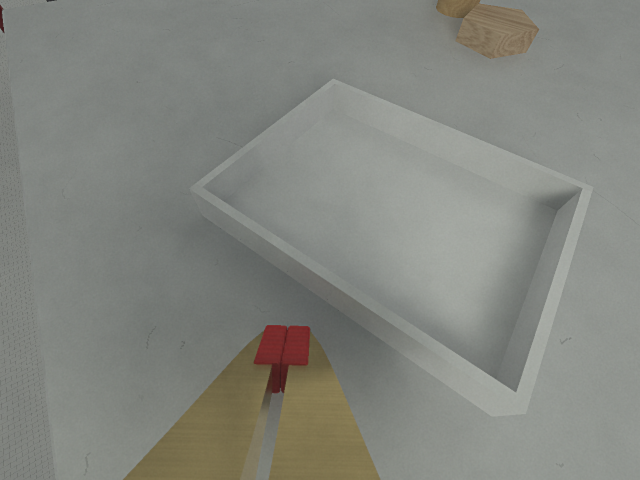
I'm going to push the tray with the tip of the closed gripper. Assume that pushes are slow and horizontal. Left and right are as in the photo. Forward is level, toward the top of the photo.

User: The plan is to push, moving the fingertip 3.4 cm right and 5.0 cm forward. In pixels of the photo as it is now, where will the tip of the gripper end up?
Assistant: (367, 230)

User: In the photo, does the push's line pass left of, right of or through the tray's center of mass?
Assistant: Through it

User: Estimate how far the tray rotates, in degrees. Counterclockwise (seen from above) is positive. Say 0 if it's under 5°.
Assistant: 0

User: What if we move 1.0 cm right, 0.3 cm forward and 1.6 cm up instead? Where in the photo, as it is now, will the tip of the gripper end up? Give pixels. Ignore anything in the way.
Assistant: (315, 318)

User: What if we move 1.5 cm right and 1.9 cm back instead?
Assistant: (328, 395)
